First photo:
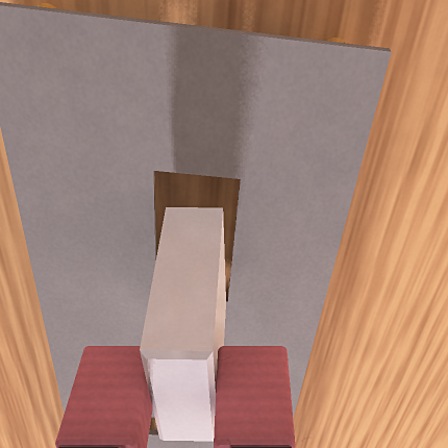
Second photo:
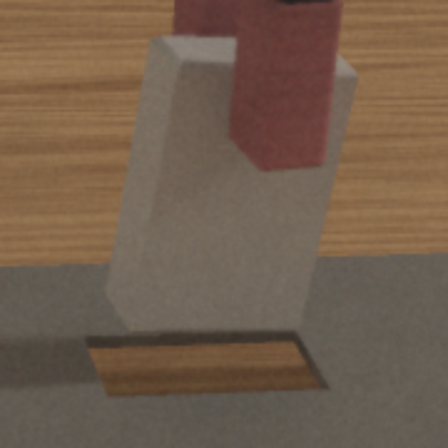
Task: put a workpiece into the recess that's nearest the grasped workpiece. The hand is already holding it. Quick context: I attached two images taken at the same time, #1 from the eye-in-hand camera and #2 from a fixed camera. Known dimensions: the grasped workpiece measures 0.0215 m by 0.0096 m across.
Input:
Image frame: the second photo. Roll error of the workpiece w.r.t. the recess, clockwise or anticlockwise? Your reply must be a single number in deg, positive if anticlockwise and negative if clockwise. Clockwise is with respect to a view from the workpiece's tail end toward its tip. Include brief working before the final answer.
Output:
Across its tip, its midline runs from (122, 317) to (276, 316)
Matched to the recess, that would run from (120, 313) to (279, 320)
So it's rolled about 6° anticlockwise
Answer: 6
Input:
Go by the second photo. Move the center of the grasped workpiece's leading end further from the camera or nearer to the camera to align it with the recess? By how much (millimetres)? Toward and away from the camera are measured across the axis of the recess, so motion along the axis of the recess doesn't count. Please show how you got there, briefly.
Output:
The second photo: tip at (200, 317), recess at (204, 362)
The first photo: tip at (198, 256), recess at (194, 242)
Let g be the gap along the axis, d the offset away from the second photo's camera, and s the offset to the right in the second photo
s ≈ -1.1 mm
In the second photo it looks 5.4 mm out along the axis: 0.88 g + 0.48 d = 5.4
In the first photo it looks 1.1 mm across the axis (right is positive): 0.97 d - 0.22 s = 1.1
Solving: g = 5.7 mm, d = 0.9 mm
Answer: nearer, 0.9 mm
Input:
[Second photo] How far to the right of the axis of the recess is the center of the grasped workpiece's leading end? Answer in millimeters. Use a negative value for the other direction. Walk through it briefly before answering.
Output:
Tip at (200, 317), recess at (204, 362)
Gap along the axis ≈ 5.7 mm
Pushed straight in, it lands at (195, 358)
Its miss has a component of 9.0 px to the left
Scale that way ≈ 8.29 px/mm
Offset = 9.0 / 8.29 = 1.1 mm
Answer: -1.1
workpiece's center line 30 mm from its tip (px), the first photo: (185, 383)
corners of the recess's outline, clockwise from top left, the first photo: (153, 170), (240, 179), (227, 301), (156, 295)
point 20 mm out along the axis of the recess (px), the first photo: (186, 308)
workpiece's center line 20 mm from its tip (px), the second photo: (231, 164)
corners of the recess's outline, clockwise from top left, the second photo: (83, 336), (295, 329), (330, 389), (107, 397)
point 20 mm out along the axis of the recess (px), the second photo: (220, 212)
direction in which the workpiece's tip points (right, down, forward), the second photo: [-0.10, 0.86, 0.50]
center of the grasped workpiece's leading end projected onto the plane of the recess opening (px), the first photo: (200, 239)
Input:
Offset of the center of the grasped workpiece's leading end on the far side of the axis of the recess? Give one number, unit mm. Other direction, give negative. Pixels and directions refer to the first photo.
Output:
-0.9
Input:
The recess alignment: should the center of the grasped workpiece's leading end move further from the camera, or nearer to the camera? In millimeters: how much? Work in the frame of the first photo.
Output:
further, 0.9 mm
